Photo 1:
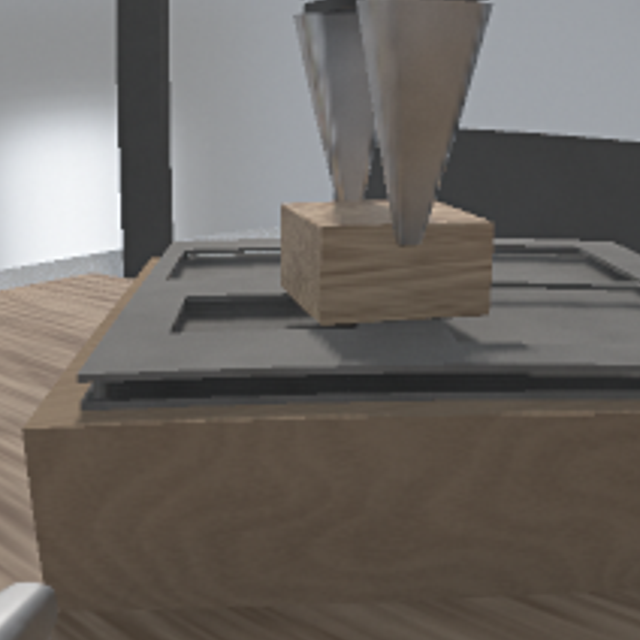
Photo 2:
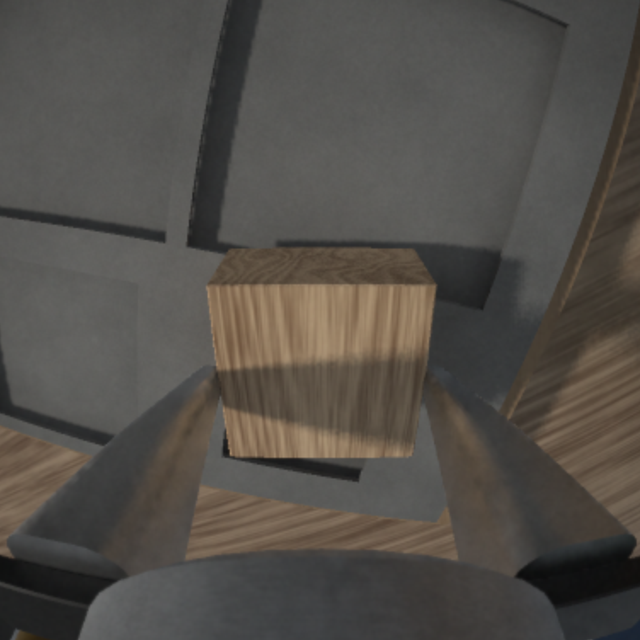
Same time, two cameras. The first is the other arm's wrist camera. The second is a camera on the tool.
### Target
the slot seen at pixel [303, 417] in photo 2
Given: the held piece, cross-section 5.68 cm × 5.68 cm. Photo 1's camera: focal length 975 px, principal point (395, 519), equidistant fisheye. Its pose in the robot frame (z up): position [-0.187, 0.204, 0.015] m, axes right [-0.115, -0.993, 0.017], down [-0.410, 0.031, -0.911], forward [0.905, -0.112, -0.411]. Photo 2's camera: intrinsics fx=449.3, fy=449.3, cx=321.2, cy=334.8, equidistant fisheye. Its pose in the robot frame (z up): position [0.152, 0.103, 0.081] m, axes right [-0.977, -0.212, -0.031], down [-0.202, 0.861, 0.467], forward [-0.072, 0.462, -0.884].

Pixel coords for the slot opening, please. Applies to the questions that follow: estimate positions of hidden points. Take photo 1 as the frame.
(264, 310)

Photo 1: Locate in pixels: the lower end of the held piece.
(379, 300)

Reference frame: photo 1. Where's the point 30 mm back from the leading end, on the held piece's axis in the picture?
(381, 214)

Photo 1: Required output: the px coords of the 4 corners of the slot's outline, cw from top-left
(185, 296), (345, 292), (358, 328), (168, 333)

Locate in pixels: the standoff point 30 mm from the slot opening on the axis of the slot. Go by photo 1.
(263, 223)

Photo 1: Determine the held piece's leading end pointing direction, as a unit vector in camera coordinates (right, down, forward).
[-0.02, 0.90, 0.44]

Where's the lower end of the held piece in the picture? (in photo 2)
(321, 329)

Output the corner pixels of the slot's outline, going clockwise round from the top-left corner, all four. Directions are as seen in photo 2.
(236, 334), (401, 368), (358, 482), (221, 456)

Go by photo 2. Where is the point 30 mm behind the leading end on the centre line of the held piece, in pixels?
(321, 380)

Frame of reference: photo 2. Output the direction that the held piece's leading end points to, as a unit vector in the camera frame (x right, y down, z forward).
[0.00, -0.47, 0.88]

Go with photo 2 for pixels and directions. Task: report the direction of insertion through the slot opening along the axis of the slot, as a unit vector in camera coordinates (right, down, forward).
[0.03, -0.47, 0.88]

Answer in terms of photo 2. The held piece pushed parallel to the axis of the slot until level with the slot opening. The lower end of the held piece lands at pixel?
(321, 326)

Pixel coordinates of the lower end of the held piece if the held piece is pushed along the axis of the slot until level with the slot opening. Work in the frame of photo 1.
(379, 307)

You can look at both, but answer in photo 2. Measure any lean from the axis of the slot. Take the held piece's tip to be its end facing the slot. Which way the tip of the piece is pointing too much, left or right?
It points too much to the left.

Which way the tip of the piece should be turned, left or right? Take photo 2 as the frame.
It should be turned to the right.

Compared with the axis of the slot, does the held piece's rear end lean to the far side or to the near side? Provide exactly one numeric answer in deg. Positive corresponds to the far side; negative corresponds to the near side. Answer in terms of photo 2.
0.1

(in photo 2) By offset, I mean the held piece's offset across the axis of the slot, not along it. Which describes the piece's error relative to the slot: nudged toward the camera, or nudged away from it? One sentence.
It's nudged toward the camera.

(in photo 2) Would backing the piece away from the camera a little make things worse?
No

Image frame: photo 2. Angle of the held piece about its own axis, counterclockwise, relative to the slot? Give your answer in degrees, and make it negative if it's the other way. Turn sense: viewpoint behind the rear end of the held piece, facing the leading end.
12.3

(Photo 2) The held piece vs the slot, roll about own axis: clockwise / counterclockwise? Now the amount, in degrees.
counterclockwise, 12.3°
